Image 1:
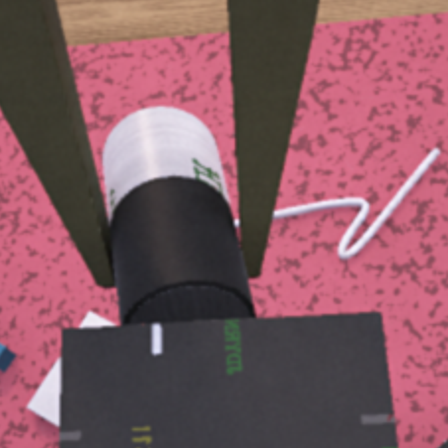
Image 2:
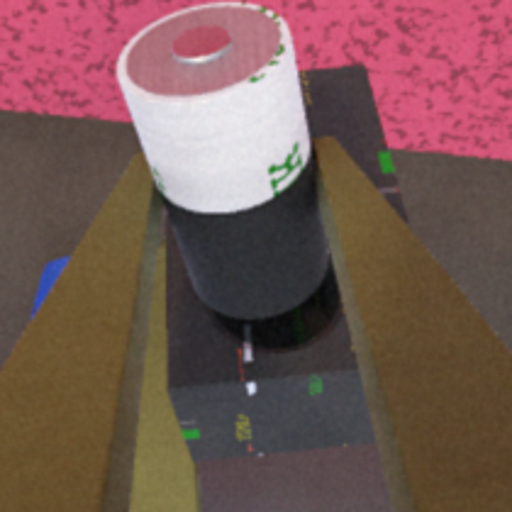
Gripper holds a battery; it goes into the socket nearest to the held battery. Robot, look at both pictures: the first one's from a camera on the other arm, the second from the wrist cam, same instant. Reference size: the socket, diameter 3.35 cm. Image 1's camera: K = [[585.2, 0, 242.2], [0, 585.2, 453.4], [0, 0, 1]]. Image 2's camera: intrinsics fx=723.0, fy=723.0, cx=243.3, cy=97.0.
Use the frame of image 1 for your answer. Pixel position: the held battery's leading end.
(190, 330)

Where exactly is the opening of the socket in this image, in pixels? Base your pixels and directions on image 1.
(205, 367)

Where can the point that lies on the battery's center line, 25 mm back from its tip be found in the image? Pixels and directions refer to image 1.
(177, 254)

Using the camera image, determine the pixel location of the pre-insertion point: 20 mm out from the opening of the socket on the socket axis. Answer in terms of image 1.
(202, 291)

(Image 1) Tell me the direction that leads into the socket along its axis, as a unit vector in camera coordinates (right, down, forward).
[0.06, 0.97, -0.24]

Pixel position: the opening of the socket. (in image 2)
(274, 279)

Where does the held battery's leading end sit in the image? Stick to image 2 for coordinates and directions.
(259, 260)

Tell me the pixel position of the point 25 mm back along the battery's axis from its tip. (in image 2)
(239, 185)

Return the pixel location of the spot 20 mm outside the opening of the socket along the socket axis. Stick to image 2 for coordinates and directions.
(272, 237)

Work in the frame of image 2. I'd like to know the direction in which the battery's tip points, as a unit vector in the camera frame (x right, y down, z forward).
[0.19, 0.78, 0.59]

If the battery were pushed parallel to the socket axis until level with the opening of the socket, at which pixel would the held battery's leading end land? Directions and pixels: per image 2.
(260, 280)

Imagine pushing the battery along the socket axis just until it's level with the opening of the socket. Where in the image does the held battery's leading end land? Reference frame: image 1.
(191, 368)

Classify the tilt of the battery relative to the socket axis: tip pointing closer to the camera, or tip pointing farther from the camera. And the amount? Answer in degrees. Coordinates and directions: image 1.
12 degrees closer

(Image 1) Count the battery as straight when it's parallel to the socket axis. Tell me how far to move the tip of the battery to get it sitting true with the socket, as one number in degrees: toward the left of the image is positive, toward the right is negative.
6°

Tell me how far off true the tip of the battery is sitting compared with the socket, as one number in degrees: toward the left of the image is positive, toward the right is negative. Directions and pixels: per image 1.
-6°

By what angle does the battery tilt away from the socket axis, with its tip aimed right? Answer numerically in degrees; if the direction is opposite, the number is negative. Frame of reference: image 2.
8

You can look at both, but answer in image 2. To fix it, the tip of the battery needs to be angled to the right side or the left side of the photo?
It needs to be angled to the left side.
